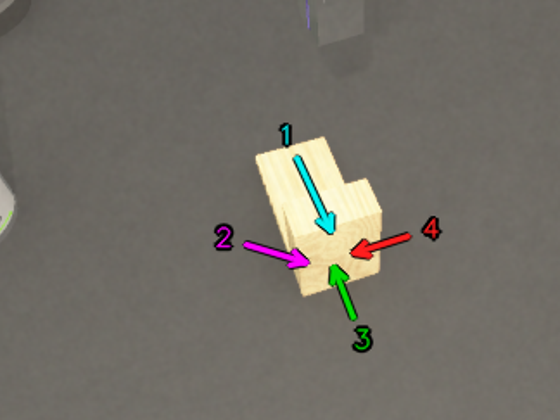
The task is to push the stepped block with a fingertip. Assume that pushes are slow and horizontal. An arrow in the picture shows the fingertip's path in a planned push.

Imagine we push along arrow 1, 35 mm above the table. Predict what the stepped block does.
It slides along with almost no turn.

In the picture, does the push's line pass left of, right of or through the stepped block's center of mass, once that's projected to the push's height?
Through it

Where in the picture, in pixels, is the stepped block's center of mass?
(323, 223)

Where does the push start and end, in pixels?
From (297, 158) to (330, 230)
